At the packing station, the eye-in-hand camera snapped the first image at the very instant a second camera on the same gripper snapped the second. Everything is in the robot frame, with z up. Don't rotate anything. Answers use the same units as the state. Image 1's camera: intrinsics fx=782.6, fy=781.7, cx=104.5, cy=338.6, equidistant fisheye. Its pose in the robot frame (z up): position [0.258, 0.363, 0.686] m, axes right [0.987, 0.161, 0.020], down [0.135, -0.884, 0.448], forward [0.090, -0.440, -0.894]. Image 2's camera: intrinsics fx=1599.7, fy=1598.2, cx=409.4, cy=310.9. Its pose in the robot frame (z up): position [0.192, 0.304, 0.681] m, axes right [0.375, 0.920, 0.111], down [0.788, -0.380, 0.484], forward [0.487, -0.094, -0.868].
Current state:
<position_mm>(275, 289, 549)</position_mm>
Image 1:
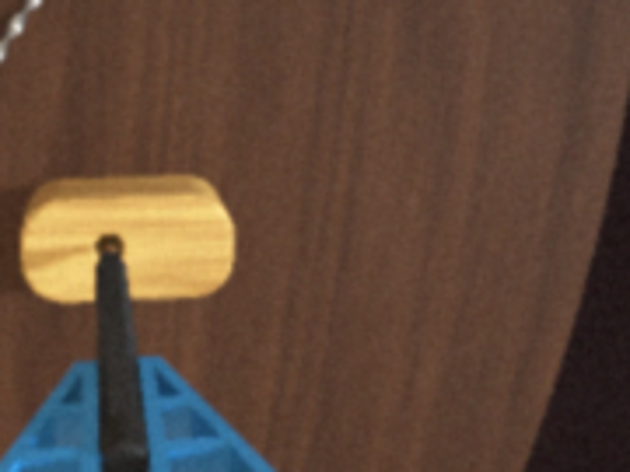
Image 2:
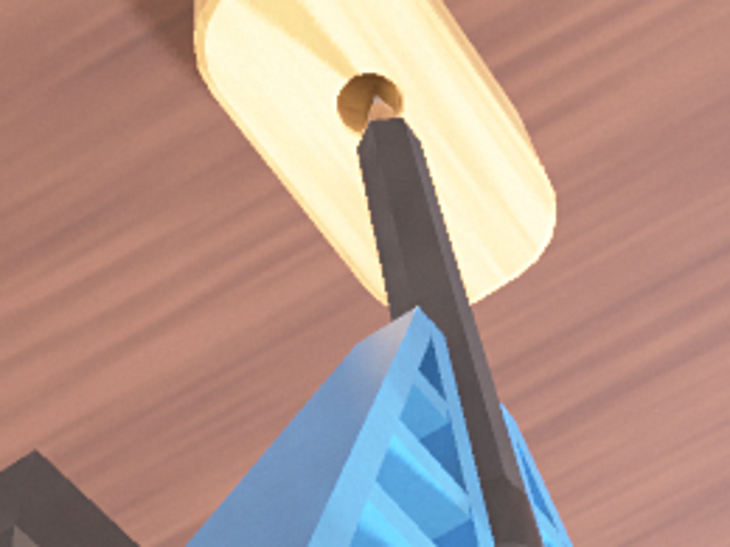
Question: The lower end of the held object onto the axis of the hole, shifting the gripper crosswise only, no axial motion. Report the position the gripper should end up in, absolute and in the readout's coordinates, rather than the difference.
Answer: (275, 288, 549)
